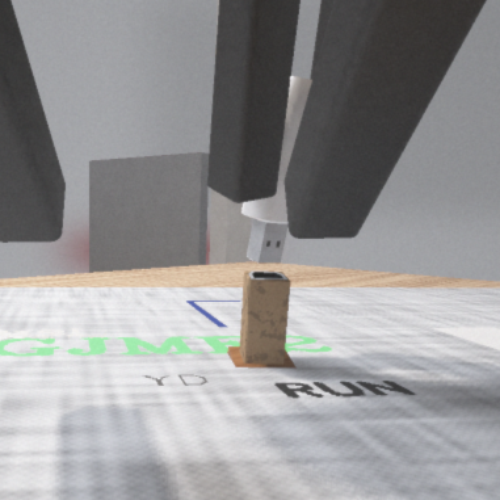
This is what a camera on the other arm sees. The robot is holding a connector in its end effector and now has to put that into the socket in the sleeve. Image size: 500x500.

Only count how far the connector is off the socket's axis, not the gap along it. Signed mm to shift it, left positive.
-1.8 mm
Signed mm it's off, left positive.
1.8 mm
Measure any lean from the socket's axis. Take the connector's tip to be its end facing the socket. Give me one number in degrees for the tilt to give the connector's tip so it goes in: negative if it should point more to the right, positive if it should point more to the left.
-7°
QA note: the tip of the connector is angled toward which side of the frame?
Left
